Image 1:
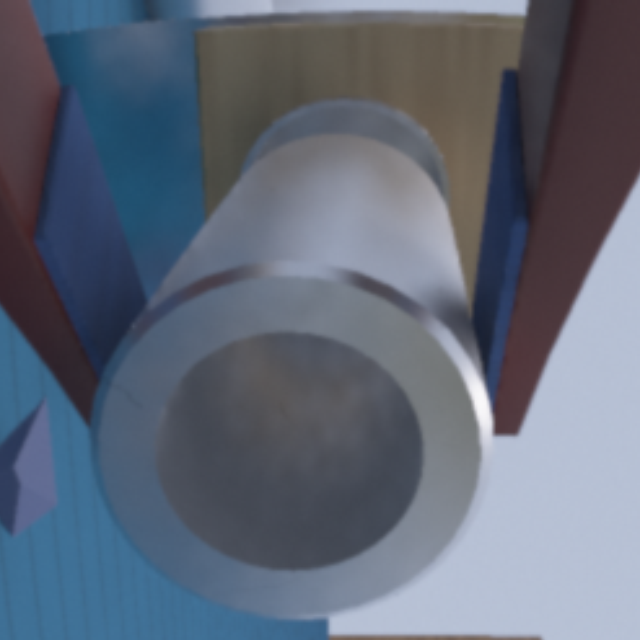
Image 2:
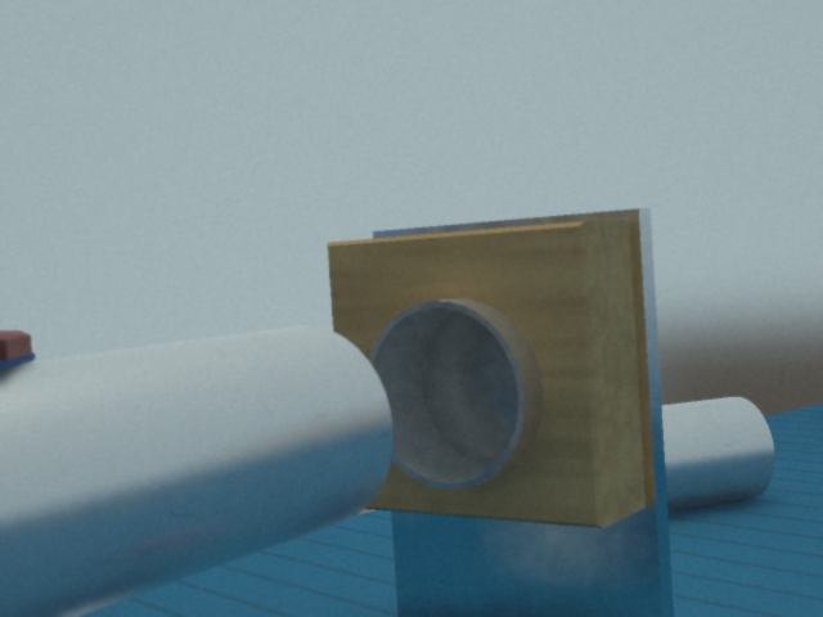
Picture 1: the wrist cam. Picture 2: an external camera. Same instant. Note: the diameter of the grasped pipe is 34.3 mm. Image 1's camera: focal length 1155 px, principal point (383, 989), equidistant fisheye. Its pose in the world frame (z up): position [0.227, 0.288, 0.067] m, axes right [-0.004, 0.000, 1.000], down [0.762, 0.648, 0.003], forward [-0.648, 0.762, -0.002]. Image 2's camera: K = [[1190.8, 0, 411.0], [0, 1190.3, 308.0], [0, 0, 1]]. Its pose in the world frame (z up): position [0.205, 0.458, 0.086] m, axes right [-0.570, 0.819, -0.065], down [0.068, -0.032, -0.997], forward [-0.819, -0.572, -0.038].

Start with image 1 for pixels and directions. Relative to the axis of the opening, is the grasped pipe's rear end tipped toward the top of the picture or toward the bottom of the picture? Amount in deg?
0.0°
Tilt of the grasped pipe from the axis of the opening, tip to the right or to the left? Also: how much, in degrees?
Right, 0.4°
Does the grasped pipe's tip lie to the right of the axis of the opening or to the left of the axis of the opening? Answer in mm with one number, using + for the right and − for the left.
0.1
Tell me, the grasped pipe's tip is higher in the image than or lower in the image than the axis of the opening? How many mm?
Higher, 0.1 mm
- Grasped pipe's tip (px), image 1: (335, 241)
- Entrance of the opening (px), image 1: (343, 197)
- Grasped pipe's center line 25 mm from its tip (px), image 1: (326, 280)
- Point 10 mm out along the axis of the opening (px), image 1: (341, 206)
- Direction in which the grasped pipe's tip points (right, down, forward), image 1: [0.01, -0.76, 0.65]
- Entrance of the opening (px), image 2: (441, 395)
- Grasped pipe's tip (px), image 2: (311, 425)
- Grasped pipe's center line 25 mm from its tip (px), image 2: (207, 450)
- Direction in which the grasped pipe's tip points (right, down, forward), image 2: [0.57, -0.07, 0.82]
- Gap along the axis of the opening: 40.2 mm
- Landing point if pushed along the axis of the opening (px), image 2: (440, 395)
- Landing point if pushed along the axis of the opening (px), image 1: (344, 196)
